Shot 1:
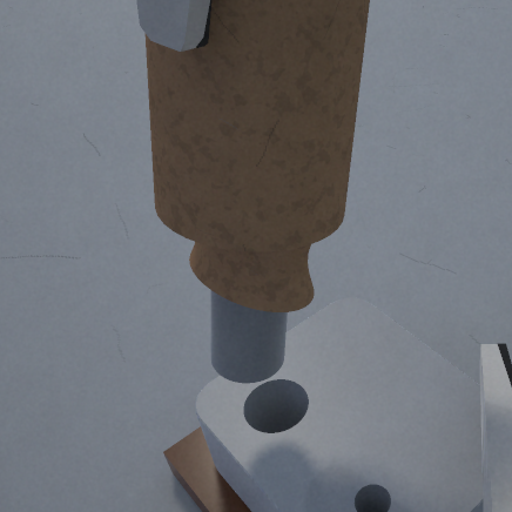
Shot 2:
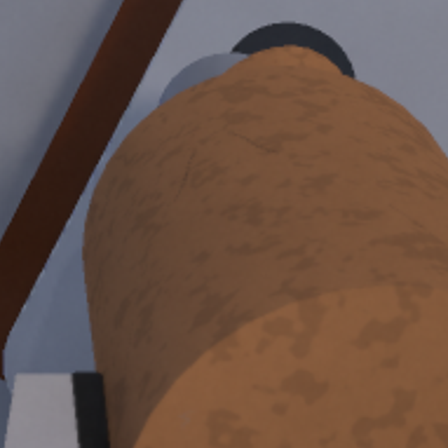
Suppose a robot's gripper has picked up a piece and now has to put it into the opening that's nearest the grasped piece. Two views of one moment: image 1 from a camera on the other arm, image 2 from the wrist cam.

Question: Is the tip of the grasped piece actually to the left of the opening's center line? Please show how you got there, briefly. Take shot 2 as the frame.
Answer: Tip at [226, 120], opening at [287, 89]
Gap along the axis ≈ 20.1 mm
Pushed straight in, it lands at [246, 79]
Its miss has a component of 41.8 px left
Scale that way ≈ 9.59 px/mm
Offset = 41.8 / 9.59 = 4.4 mm
=> Yes

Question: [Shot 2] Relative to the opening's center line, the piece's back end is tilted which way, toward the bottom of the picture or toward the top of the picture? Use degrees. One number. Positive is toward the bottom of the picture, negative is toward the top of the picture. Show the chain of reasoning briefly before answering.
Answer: Tip at [226, 120]
50 mm back along its center line: [303, 329]
If it were straight, that would be at [157, 269]
The difference has a component of 55.8 px toward the bottom of the picture
At about 13.19 px/mm, that's 55.8 / 13.19 = 4.2 mm
Its back end leans asin(4.2 / 50) = 5° that way, so its tip points toward the top of the picture
=> 5
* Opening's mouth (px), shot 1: [276, 405]
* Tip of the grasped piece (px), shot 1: [248, 359]
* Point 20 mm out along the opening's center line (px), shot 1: [263, 345]
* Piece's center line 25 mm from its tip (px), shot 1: [251, 251]
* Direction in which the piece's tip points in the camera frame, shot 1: [-0.15, 0.85, 0.50]
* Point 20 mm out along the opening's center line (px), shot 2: [272, 131]
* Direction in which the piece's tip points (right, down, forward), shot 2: [0.01, -0.28, 0.96]
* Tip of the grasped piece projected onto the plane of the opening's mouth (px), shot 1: [263, 419]

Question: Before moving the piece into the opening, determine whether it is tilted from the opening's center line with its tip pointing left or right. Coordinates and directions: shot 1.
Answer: Left

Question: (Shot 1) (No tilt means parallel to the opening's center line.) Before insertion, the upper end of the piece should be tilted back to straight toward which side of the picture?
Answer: Left
